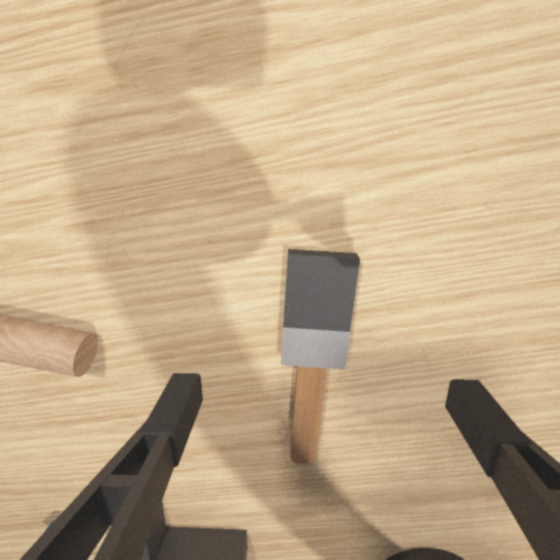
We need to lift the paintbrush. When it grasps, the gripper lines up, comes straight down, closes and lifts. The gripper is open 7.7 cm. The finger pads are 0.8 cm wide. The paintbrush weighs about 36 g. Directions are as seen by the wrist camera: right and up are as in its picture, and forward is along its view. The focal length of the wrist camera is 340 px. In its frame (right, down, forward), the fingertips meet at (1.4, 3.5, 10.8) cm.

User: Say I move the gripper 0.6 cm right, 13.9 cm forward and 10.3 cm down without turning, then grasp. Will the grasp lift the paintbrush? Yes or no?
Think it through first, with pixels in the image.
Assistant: Open fingertips: (253, 468) and (360, 472)
Their height above the table: 0.7 cm
Way in: clear.
Between the pads: nothing. They close 0.7 cm to the side of it.
Answer: No
